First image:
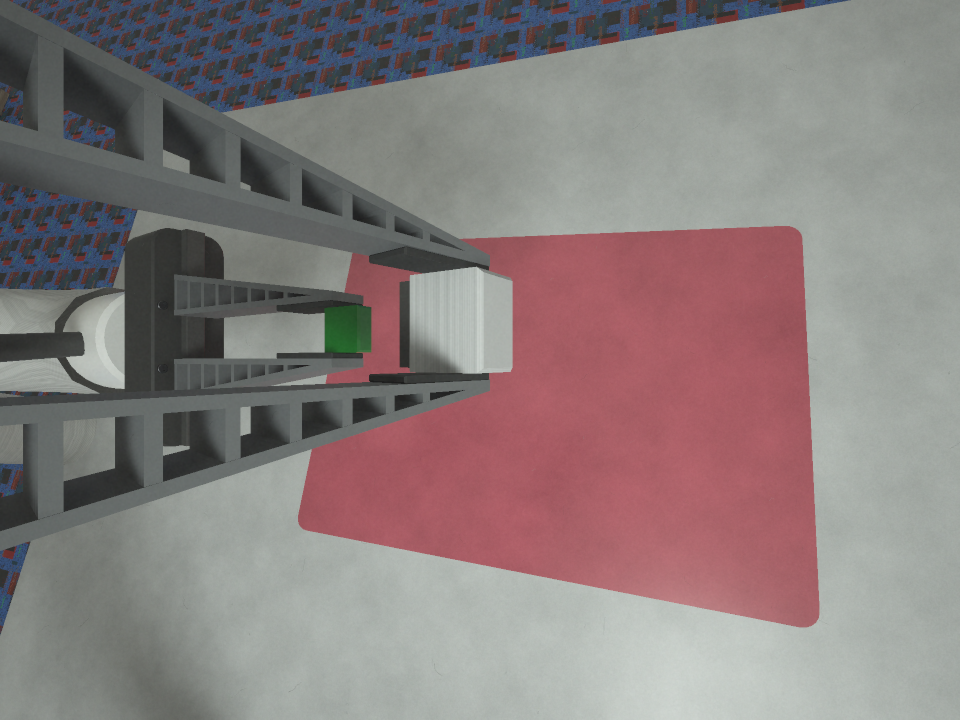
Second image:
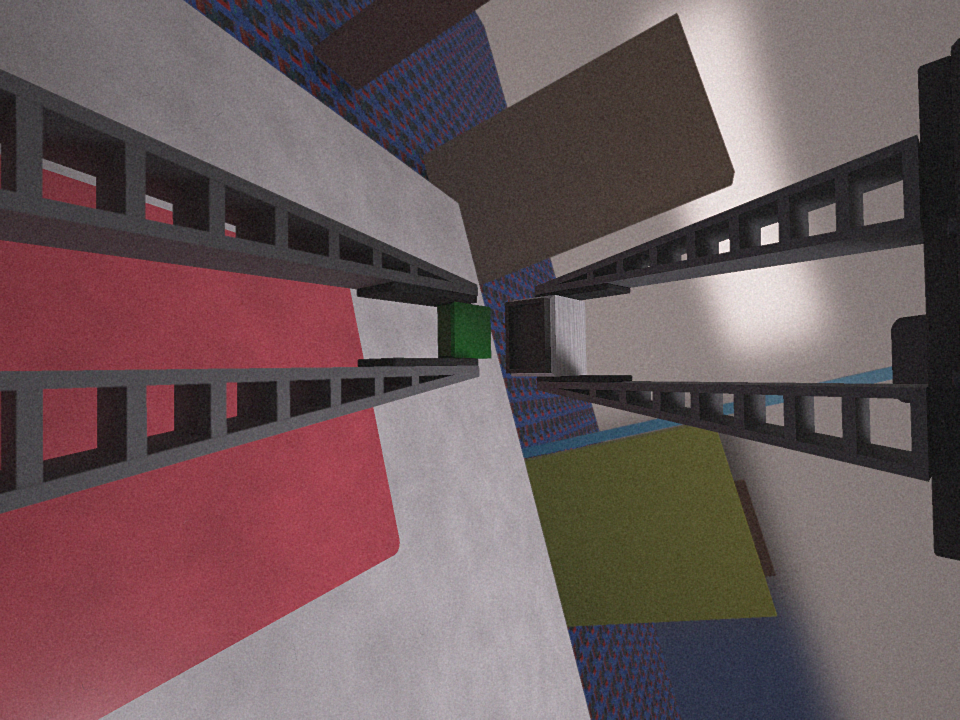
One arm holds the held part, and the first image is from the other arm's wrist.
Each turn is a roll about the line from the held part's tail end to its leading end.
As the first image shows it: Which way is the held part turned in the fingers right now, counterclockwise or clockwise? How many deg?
0°
